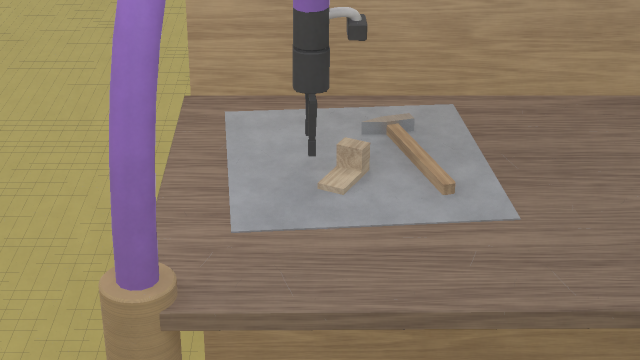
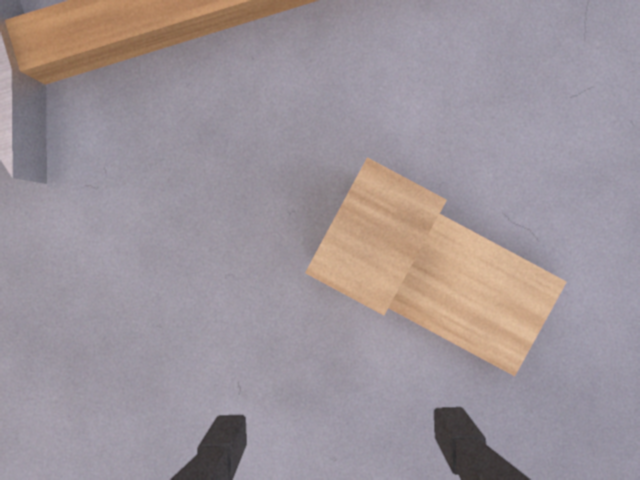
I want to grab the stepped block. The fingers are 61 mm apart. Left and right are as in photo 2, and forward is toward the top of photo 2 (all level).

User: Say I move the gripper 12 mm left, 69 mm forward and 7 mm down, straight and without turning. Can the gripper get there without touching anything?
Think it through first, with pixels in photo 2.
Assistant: Path of the gripper's tip: [339, 427] to [305, 216]
Height above the table: 38 mm to 31 mm
After 49 mm, a finger hits the stepped block at [412, 261].
Answer: No.
